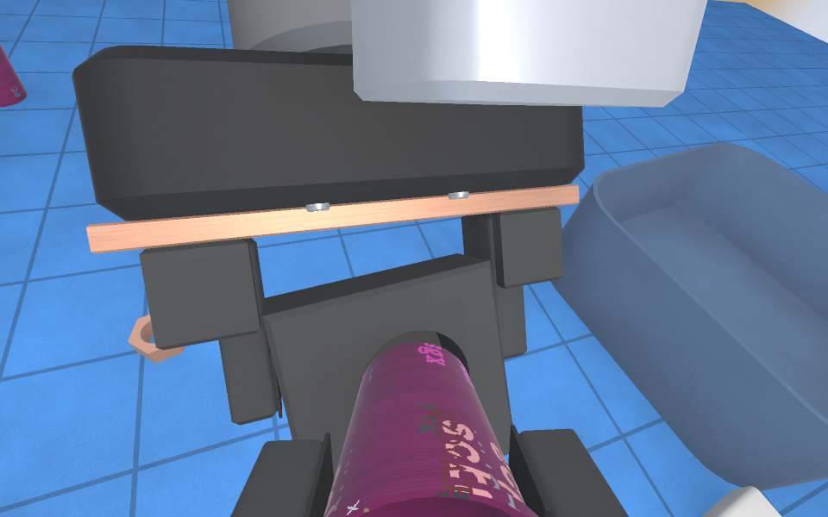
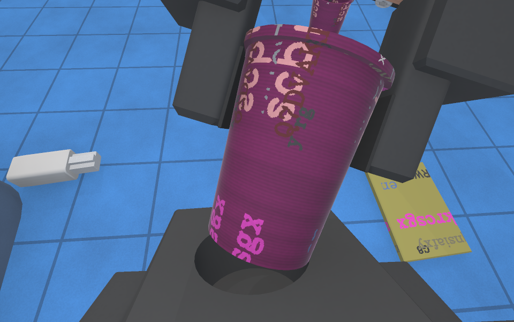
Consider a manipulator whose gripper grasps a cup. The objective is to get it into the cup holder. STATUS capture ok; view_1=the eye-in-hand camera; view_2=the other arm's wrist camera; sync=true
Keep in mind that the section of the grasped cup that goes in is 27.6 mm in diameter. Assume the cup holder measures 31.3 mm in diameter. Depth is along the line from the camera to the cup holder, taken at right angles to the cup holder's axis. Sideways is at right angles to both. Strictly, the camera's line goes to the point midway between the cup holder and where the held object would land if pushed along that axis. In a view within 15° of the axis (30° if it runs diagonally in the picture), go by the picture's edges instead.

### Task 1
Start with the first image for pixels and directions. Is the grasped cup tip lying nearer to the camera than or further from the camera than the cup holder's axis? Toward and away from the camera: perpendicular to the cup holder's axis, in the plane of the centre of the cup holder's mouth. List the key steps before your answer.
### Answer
The first image: leading end at (415, 392), cup holder at (416, 388)
The second image: leading end at (259, 237), cup holder at (252, 250)
Let g be the gap along the axis, d the offset away from the first image's camera, and s the offset to the right in the first image
s ≈ -0.8 mm
In the first image it looks 0.6 mm out along the axis: 0.53 g + 0.85 d + 0.01 s = 0.6
In the second image it looks 3.0 mm out along the axis: 0.82 g + 0.5 d - 0.29 s = 3.0
Solving: g = 4.7 mm, d = -2.2 mm
Final answer: nearer
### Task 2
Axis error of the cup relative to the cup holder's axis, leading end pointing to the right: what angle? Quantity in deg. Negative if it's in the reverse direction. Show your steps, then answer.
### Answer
Leading end at (415, 392)
30 mm back along its center line: (423, 495)
If it were straight, that would be at (474, 465)
The difference has a component of 59.8 px to the left
At about 5.97 px/mm, that's 59.8 / 5.97 = 10.0 mm
Its rear end leans asin(10.0 / 30) = 19° that way, so its leading end points to the right
Final answer: +19
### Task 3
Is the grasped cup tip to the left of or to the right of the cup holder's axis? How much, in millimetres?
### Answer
0.8 mm left
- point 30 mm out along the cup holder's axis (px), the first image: (471, 454)
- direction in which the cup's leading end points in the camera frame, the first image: [-0.04, -0.26, 0.96]
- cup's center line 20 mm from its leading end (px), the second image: (281, 166)
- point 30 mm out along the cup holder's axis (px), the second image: (249, 143)
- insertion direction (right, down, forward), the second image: [0.02, 0.97, 0.26]
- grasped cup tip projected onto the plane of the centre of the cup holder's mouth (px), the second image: (259, 253)
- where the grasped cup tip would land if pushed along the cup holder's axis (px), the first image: (409, 384)
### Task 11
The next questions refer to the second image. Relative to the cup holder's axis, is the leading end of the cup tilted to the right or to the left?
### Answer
left
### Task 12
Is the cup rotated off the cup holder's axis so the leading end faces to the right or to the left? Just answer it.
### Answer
left
